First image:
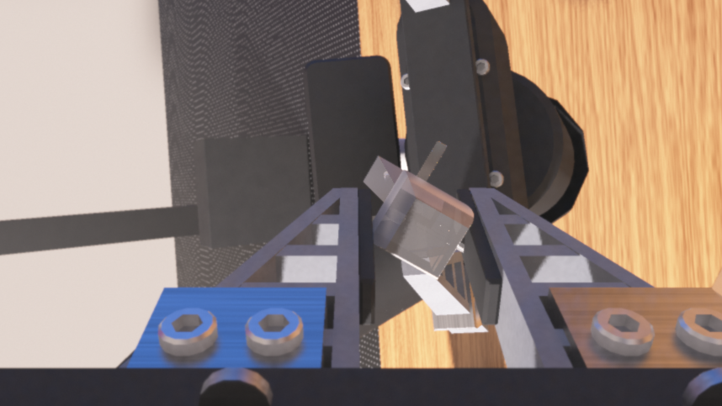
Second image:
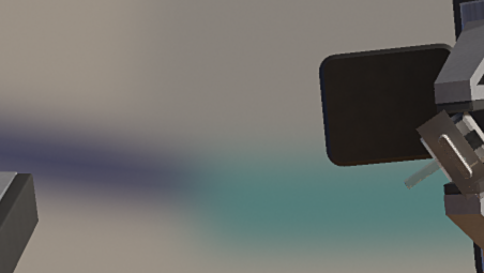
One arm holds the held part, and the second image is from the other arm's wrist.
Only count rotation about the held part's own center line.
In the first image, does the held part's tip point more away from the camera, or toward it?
Away
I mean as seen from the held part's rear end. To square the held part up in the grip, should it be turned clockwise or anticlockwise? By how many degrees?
30° anticlockwise
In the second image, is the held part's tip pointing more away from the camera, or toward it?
Toward
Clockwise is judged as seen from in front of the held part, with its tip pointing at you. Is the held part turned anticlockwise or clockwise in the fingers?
Anticlockwise
